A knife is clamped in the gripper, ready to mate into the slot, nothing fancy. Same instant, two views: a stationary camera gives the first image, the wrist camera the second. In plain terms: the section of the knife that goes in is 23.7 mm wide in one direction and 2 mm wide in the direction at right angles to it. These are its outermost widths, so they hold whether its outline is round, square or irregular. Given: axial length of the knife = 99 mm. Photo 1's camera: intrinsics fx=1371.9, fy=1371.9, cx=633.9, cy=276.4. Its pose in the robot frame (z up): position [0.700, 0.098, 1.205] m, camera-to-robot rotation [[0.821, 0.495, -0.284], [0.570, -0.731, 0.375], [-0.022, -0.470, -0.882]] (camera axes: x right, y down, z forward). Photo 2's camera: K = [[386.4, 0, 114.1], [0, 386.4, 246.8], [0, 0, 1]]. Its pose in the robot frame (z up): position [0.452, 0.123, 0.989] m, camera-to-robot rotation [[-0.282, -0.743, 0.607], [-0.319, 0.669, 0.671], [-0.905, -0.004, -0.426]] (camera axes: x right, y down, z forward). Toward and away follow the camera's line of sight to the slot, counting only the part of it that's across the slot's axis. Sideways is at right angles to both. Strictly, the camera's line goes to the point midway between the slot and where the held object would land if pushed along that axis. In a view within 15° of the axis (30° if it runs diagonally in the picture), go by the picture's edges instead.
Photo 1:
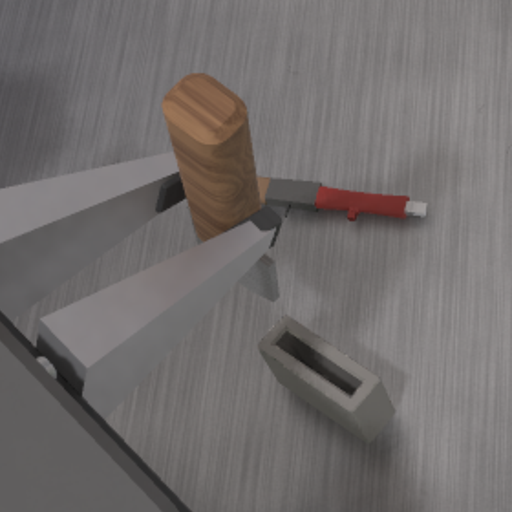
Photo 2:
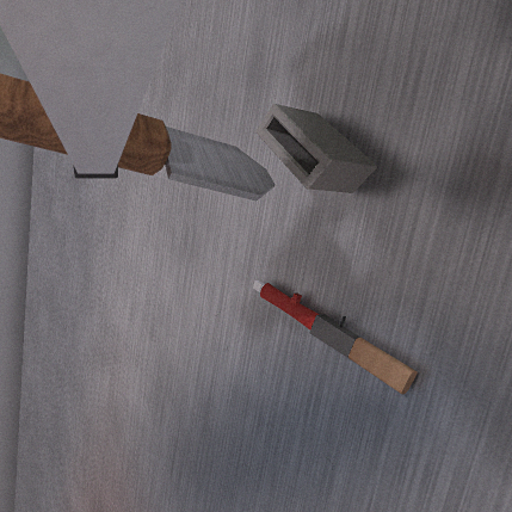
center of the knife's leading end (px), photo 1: x=241, y=281
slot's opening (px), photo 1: x=317, y=361
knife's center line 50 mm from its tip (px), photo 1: x=225, y=205
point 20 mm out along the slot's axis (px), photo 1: x=299, y=328
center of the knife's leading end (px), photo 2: x=269, y=178
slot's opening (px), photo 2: x=289, y=144
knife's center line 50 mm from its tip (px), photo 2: x=101, y=133
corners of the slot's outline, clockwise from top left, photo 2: x=272, y=116, x=317, y=162, x=307, y=174, x=264, y=128
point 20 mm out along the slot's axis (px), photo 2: x=244, y=136
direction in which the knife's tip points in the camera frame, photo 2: [0.95, 0.18, 0.25]
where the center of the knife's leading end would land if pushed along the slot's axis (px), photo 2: x=322, y=184
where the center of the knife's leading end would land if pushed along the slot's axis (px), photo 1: x=264, y=320
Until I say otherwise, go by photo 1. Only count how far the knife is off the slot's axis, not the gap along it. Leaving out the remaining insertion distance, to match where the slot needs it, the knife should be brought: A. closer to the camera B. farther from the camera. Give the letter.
A
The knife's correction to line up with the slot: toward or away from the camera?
Toward
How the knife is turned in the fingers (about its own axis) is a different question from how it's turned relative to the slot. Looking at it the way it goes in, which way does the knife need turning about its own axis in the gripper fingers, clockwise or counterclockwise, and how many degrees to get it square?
9° clockwise
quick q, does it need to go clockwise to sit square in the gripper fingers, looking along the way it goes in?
yes
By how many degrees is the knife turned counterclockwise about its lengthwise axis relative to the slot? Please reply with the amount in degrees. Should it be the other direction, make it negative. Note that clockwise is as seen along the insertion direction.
1
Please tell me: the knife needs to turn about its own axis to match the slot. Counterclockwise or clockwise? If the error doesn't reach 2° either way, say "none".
none
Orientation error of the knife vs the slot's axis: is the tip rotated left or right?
left
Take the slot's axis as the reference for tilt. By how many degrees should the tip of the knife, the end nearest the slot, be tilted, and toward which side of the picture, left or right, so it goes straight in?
6° to the right
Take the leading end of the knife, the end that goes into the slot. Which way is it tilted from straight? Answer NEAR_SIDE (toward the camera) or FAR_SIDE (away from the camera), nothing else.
FAR_SIDE
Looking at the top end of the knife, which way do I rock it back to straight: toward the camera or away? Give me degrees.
Away from the camera, 13°
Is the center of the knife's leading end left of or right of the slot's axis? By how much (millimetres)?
left, 7 mm
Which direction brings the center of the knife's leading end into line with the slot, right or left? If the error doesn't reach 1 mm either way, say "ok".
right
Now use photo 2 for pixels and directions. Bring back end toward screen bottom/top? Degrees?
Toward screen bottom, 7°
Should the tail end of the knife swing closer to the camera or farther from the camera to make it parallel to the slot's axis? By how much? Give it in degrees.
closer, 13°
